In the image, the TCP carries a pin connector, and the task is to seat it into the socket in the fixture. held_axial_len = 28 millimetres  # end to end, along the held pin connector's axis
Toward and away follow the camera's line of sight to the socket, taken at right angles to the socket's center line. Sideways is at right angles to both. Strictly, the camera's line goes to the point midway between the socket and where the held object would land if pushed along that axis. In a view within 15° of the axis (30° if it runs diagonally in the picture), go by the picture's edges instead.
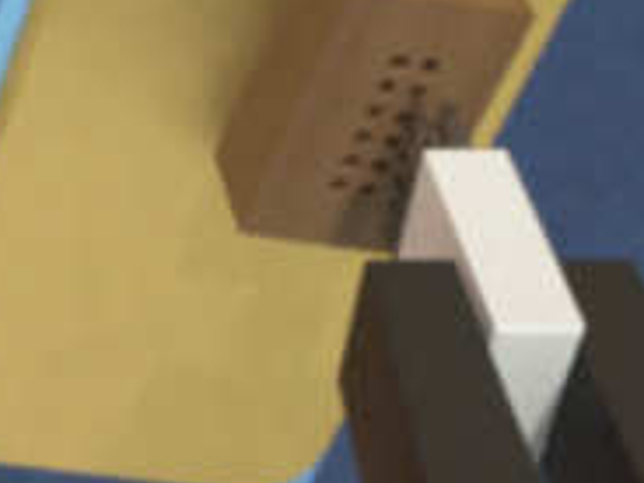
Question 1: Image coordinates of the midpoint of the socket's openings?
(382, 129)

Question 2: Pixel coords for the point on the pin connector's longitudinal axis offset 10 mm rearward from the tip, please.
(449, 248)

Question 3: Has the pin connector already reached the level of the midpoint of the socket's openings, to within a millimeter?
Yes

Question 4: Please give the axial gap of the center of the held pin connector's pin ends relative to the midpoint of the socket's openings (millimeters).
0 mm

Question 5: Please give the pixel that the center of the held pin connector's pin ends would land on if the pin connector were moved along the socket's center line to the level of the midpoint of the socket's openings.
(416, 164)

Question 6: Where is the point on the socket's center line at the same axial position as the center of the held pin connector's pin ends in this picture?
(383, 131)

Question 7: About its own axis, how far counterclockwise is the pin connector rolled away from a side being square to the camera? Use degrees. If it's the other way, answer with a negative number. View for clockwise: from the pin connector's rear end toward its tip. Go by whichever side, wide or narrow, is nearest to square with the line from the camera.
-27

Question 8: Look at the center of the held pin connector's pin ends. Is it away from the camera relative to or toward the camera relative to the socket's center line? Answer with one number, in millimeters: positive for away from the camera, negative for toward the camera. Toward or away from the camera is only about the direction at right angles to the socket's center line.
+5

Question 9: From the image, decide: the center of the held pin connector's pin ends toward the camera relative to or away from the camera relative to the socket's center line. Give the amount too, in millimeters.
Away, 5 mm

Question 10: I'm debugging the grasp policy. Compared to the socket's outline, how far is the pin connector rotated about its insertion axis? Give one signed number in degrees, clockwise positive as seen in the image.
-12°

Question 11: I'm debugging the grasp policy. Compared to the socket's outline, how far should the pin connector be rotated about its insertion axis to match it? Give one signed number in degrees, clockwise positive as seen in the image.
12°
